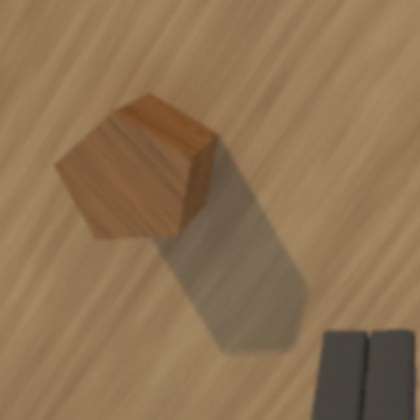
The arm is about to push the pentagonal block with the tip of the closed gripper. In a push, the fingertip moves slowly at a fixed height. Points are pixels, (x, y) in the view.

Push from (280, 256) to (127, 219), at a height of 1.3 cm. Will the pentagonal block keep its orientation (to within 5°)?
No

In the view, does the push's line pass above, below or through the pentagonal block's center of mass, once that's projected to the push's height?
Below it

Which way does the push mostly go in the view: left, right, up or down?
left
